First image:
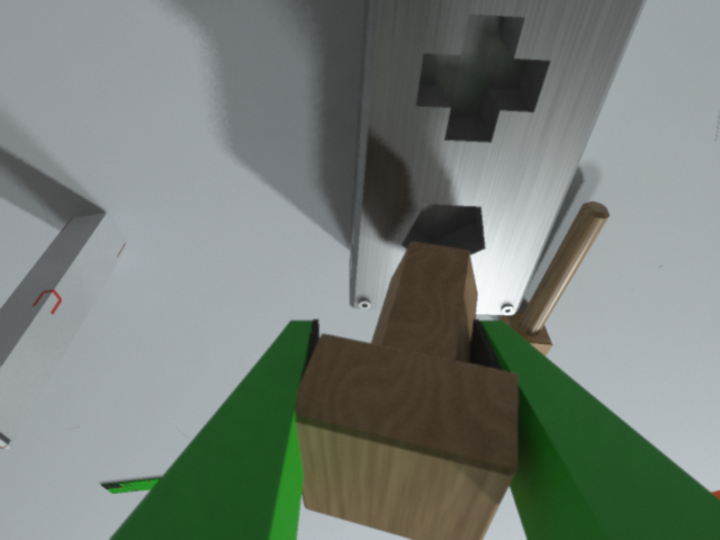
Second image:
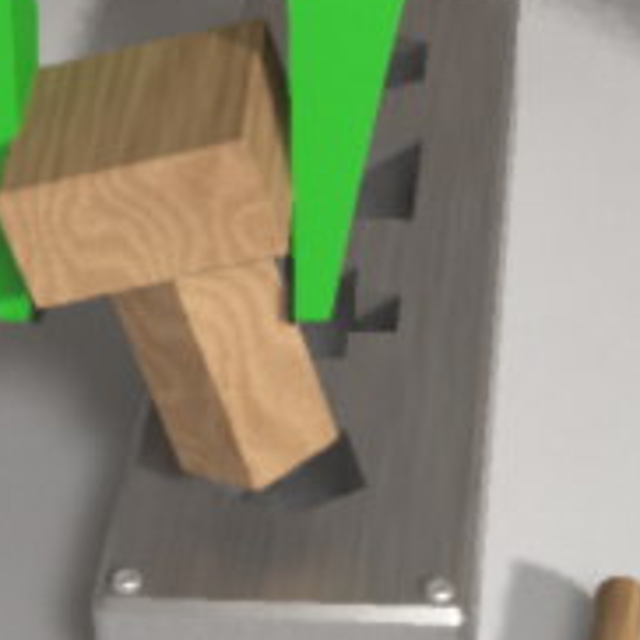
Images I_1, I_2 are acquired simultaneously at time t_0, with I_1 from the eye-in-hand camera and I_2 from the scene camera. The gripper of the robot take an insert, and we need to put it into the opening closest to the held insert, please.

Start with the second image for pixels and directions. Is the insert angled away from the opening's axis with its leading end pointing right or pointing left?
Right
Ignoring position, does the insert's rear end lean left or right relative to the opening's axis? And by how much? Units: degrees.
Left, 15 degrees
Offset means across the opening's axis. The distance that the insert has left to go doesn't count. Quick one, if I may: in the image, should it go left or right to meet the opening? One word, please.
right
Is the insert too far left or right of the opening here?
left
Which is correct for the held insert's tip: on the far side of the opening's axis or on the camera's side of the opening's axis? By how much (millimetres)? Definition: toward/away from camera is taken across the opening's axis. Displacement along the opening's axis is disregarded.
Camera's side, 6 mm
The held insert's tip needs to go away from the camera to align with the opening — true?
Yes
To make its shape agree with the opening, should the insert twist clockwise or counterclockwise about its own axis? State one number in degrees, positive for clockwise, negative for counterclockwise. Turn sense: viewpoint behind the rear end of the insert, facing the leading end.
3
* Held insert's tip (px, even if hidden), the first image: (436, 272)
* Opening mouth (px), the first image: (446, 236)
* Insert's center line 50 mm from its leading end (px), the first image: (407, 411)
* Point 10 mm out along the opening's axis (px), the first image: (450, 256)
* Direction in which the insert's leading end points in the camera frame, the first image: [0.26, -0.63, 0.73]
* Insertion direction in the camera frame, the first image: [0.00, -0.66, 0.75]
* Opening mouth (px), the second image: (290, 468)
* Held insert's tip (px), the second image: (264, 442)
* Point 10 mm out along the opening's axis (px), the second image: (288, 423)
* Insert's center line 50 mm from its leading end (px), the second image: (172, 205)
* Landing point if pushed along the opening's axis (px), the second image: (266, 490)
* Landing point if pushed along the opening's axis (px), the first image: (431, 251)
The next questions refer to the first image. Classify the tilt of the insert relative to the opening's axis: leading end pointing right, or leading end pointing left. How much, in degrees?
Right, 14 degrees
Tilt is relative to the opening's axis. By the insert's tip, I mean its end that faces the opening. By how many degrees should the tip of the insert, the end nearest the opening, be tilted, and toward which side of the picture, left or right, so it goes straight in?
14° to the left
